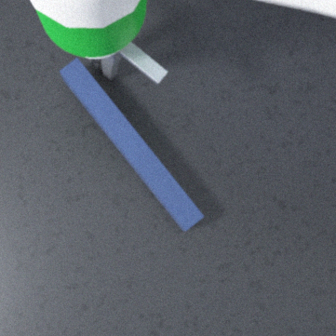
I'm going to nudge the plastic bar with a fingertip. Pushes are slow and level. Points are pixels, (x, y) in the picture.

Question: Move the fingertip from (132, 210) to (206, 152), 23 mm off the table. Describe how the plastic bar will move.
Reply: It slides, and turns counterclockwise by about 35° (seen from above).
